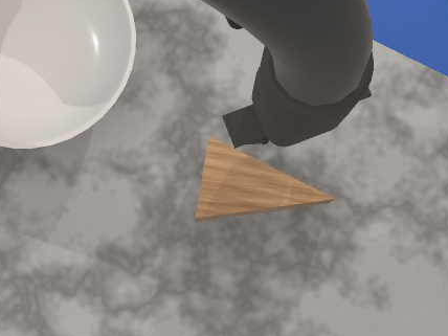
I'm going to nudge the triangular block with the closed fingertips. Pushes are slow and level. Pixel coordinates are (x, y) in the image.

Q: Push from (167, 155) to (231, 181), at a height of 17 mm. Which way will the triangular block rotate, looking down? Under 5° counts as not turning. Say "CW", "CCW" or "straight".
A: straight
